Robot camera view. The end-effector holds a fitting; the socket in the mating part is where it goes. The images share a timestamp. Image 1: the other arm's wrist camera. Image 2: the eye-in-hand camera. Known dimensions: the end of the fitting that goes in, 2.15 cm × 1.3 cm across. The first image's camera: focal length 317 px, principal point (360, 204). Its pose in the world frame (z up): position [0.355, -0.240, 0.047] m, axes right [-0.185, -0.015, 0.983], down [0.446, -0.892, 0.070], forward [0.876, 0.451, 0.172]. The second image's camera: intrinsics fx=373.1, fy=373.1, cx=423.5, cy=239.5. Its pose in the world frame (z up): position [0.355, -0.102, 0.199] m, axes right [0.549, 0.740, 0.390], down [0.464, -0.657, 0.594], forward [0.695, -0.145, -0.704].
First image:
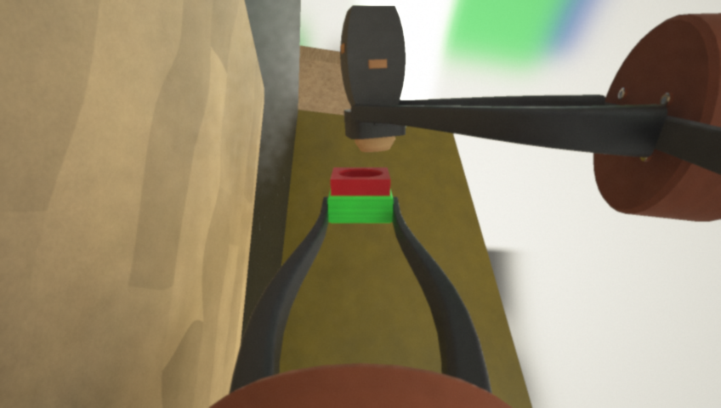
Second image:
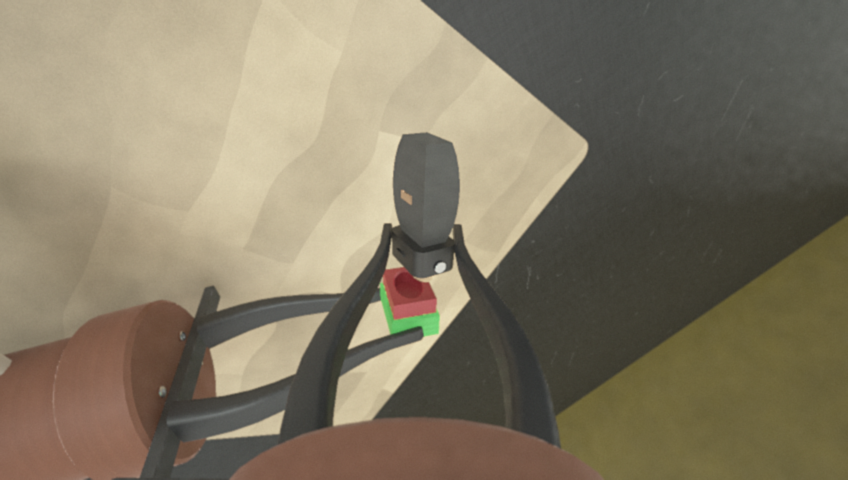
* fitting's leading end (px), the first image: (375, 149)
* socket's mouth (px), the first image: (360, 172)
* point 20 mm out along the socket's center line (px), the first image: (360, 134)
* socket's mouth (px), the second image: (408, 283)
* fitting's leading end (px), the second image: (421, 273)
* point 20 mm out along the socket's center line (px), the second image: (408, 250)
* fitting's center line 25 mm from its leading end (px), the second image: (423, 227)
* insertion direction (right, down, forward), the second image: [-0.02, 0.85, 0.52]
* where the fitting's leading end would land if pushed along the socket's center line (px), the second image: (420, 291)
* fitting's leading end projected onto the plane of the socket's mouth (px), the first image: (375, 170)

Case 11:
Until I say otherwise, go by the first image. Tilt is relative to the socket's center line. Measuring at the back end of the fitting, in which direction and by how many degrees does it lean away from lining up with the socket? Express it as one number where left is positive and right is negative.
+3°

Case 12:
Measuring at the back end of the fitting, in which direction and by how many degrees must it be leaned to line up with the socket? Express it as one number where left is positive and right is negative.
-3°

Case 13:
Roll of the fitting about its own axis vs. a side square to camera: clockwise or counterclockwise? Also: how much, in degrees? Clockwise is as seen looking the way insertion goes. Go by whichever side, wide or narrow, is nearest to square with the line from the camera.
16° counterclockwise

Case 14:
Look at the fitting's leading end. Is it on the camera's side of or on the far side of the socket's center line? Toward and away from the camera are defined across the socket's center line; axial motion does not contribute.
far side

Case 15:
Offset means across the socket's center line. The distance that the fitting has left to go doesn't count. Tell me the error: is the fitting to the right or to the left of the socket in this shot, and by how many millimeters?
To the right, 7.8 millimeters

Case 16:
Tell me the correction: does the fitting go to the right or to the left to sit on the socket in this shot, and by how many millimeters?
To the left, 7.8 millimeters

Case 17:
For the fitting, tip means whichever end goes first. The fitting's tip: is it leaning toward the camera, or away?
toward

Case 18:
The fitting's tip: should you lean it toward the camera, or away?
away

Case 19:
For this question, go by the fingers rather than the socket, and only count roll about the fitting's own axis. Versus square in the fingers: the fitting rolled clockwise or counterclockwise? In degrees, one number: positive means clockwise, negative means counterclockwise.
-30

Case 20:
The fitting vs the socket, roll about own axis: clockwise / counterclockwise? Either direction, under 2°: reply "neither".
counterclockwise

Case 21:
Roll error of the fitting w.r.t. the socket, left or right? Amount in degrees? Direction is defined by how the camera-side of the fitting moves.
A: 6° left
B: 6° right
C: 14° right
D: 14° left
C
